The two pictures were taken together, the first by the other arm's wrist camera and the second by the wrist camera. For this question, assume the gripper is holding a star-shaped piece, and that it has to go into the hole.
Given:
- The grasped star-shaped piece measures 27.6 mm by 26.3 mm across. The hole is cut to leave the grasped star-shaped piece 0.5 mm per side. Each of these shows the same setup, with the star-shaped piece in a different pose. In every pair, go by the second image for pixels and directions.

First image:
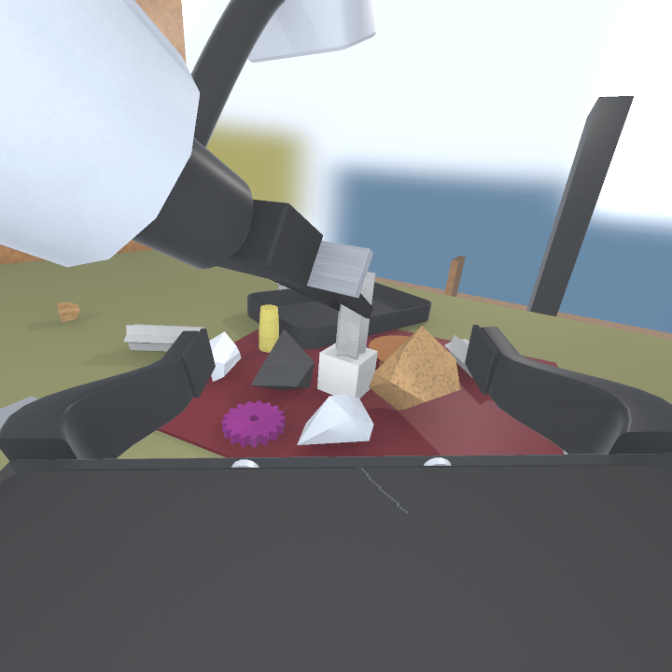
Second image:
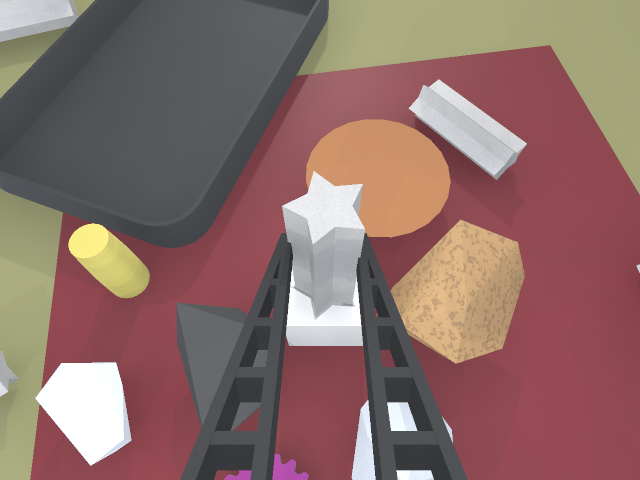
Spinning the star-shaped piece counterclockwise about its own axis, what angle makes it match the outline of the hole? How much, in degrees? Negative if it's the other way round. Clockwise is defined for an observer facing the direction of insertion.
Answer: 0
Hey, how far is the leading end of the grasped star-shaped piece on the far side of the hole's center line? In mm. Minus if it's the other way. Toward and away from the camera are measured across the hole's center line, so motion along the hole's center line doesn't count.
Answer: 0
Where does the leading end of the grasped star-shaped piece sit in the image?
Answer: (326, 286)
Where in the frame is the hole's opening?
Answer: (326, 287)
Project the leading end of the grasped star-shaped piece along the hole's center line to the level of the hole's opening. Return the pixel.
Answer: (326, 287)

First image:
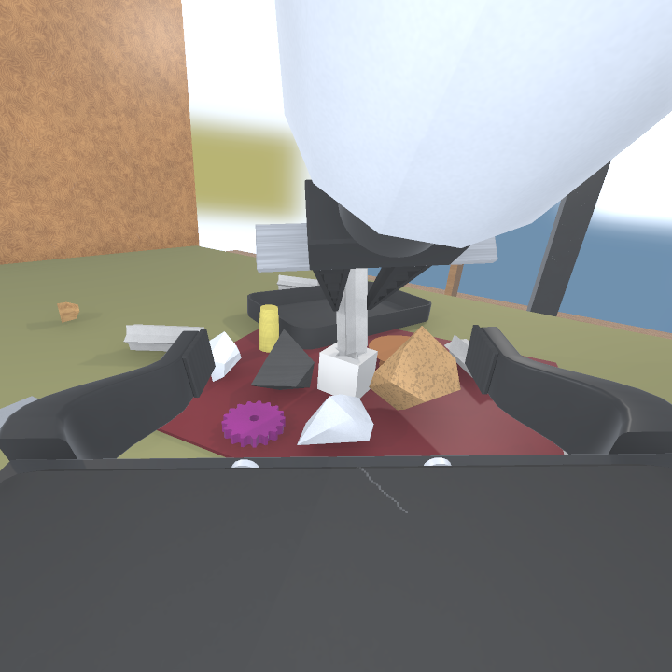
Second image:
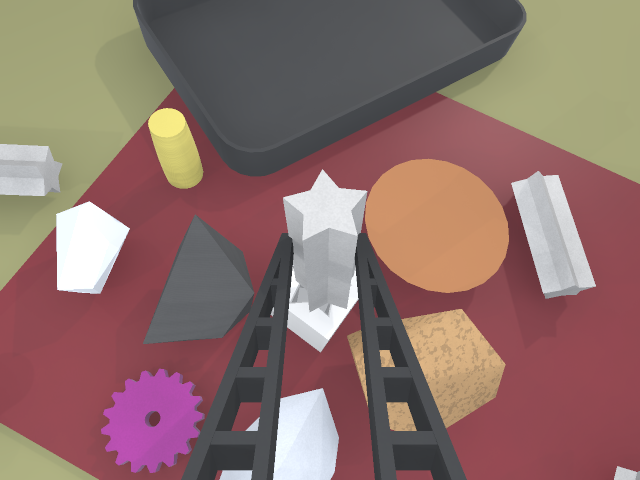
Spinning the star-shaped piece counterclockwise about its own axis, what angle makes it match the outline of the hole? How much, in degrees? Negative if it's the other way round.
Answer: -23
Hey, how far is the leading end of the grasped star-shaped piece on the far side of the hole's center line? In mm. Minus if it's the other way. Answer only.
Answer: -1
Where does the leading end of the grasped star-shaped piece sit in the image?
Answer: (325, 286)
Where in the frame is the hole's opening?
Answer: (318, 284)
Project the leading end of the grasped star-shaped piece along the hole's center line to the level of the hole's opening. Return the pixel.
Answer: (324, 289)

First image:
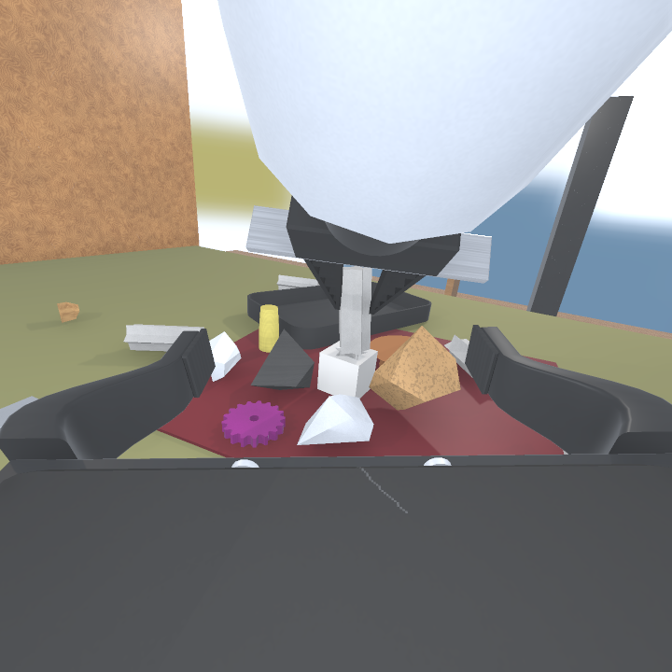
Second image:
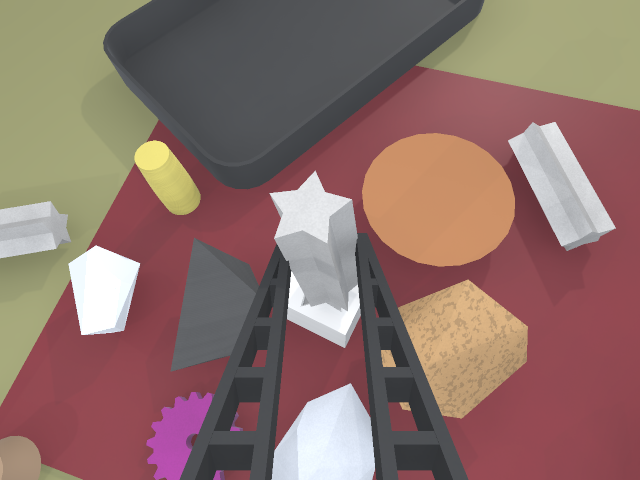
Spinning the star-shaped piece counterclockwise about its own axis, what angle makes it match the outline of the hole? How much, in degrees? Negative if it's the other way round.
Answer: 1
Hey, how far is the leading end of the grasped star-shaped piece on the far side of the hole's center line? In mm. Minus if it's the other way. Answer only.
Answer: -3
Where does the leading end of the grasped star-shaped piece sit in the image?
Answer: (333, 285)
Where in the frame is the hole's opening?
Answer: (325, 282)
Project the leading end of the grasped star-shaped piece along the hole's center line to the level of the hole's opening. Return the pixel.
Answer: (333, 287)

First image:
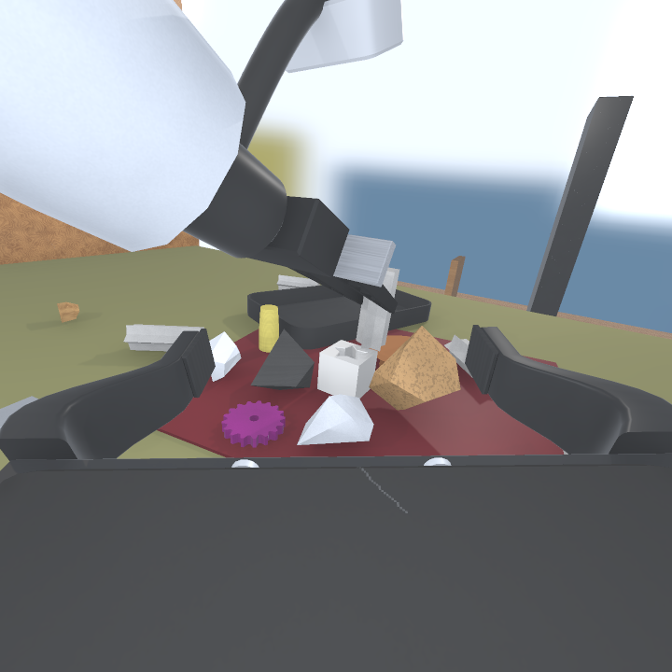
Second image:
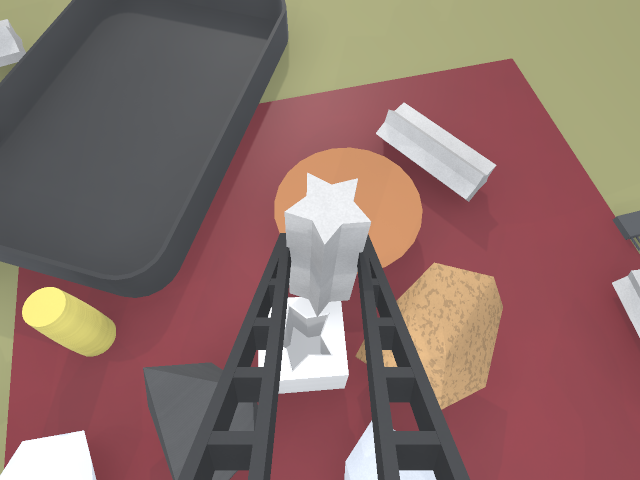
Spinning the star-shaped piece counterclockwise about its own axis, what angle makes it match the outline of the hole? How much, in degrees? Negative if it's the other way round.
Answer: -7
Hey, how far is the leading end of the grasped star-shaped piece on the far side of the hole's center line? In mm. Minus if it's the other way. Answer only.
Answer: 21
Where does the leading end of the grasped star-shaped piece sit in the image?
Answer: (320, 287)
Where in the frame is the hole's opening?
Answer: (301, 335)
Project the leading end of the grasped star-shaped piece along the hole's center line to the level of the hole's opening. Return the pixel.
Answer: (320, 289)
